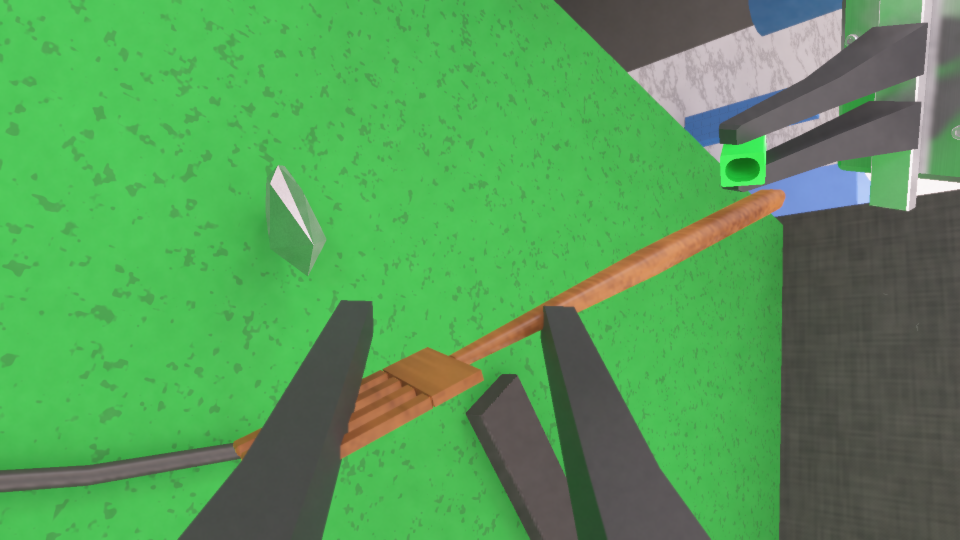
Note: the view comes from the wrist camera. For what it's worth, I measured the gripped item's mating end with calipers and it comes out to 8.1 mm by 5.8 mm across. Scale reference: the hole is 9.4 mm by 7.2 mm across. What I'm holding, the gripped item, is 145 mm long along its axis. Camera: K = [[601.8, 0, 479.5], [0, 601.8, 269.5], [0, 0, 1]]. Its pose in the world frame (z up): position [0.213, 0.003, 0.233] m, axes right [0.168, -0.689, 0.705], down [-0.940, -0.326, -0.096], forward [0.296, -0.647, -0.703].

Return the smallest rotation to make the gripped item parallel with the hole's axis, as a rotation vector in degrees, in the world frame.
[21, 19, 9]
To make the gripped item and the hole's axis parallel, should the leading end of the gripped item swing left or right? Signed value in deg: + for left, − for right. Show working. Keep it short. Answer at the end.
Leading end at (776, 195)
50 mm back along its center line: (657, 257)
If it were straight, that would be at (777, 278)
The difference has a component of 122.5 px left
At about 4.94 px/mm, that's 122.5 / 4.94 = 24.8 mm
Its back end leans asin(24.8 / 50) = 30° that way, so its leading end points right
Answer: 30
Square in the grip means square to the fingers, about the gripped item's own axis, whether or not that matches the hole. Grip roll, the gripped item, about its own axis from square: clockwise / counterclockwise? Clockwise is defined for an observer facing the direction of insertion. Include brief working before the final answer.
Across its leading end, its midline runs from (776, 189) to (777, 201)
Square in the fingers, that would run from (779, 189) to (774, 201)
So it's rolled about 27° counterclockwise
Answer: counterclockwise
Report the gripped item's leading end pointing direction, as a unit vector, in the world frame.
[0.61, -0.76, 0.24]
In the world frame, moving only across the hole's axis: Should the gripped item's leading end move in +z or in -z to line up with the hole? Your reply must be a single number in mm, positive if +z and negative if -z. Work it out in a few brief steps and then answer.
Move right ≈ -9.2 mm, along [-0.02, -0.38, 0.93]
Move away from the camera ≈ -3.3 mm, along [-0.70, -0.66, -0.29]
z: -9.2 × 0.93 + -3.3 × -0.29 = -7.6 mm
Answer: -7.6
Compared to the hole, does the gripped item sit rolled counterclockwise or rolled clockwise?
counterclockwise
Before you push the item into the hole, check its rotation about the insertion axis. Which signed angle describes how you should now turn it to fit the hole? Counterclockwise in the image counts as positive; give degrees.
-6°
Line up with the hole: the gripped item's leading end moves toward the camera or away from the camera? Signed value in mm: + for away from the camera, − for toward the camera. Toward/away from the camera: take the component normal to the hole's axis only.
-3.3
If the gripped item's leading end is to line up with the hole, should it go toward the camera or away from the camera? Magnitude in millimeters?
toward, 3.3 mm
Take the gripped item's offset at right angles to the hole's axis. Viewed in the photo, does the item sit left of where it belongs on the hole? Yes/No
No
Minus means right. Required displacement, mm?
9.2 mm
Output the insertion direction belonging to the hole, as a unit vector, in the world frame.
[0.72, -0.65, -0.25]
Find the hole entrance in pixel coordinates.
(742, 169)
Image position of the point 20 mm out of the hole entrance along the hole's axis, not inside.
(739, 192)
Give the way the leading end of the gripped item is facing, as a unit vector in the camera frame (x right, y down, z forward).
[0.79, -0.34, 0.50]
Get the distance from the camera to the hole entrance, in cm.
19.4 cm
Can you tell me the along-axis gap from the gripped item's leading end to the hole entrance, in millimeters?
12.7 mm
